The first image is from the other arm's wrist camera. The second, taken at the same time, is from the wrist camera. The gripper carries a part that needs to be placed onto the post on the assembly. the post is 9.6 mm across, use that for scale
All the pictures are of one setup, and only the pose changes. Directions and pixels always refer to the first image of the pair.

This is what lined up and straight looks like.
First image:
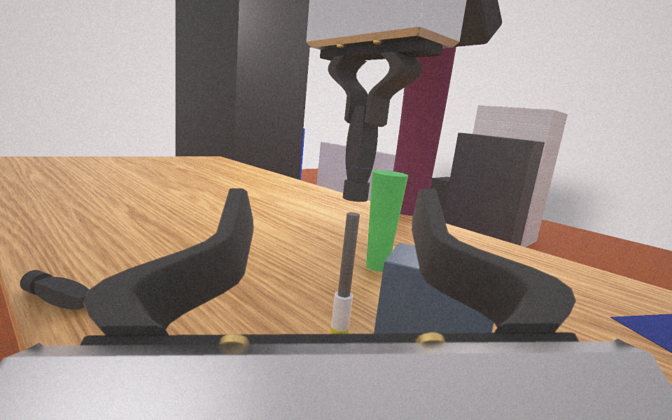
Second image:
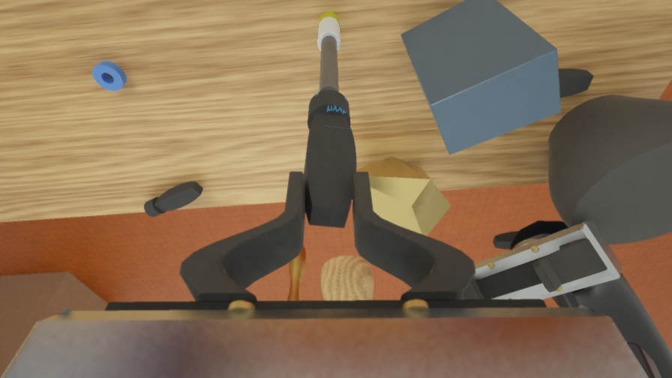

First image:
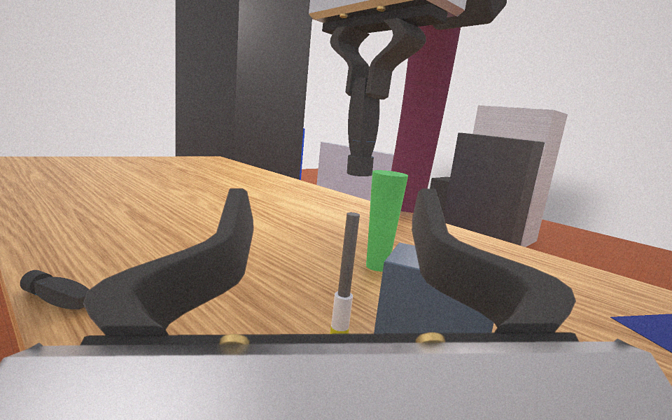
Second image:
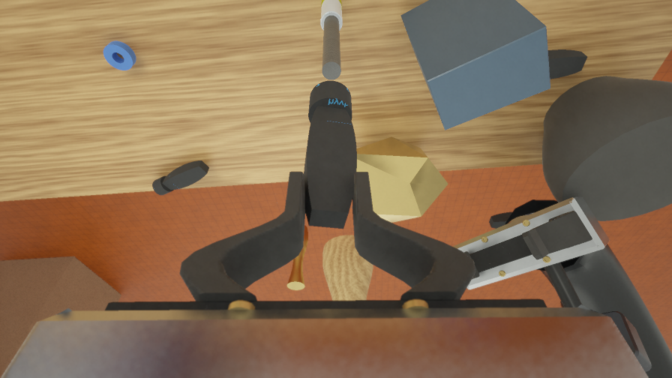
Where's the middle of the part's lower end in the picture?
(359, 174)
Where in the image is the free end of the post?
(353, 214)

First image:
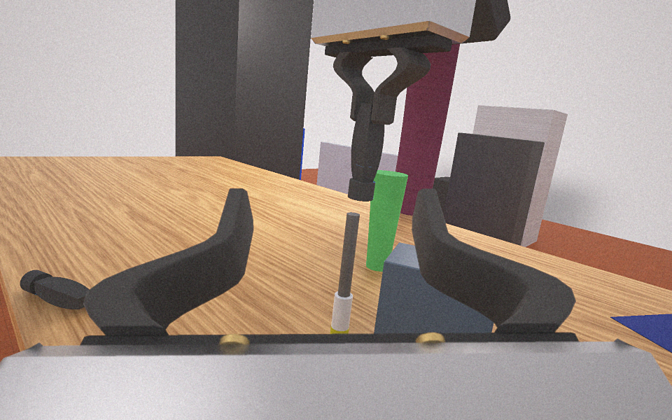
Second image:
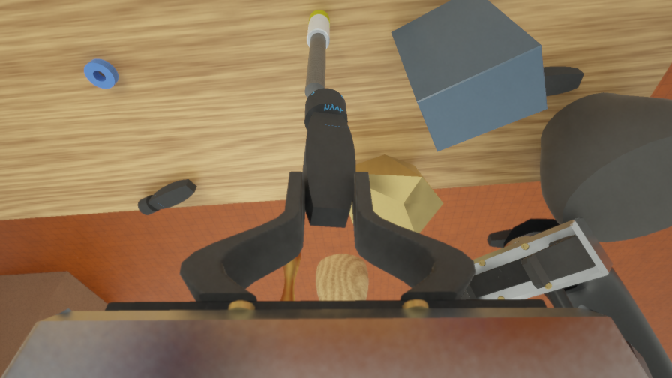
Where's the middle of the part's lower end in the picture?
(360, 198)
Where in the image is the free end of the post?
(353, 214)
